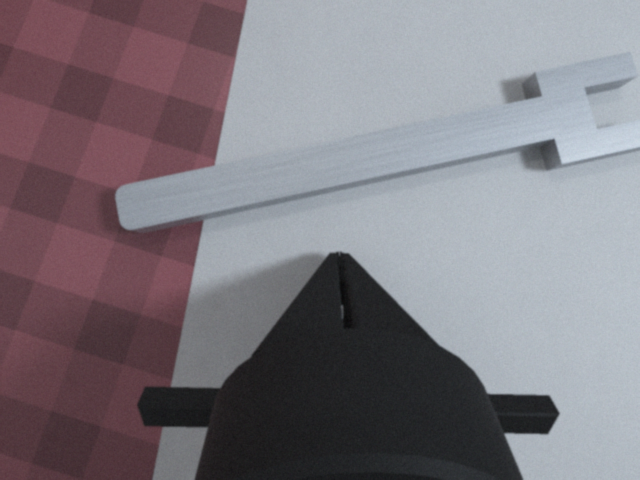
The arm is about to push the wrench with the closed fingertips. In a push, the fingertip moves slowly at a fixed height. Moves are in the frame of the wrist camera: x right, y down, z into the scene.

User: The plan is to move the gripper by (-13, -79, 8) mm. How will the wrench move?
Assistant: It slides, and turns clockwise by about 30° (seen from above).

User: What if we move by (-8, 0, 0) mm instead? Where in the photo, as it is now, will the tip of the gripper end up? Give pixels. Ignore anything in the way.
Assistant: (318, 263)

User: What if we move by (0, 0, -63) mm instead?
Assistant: (351, 279)
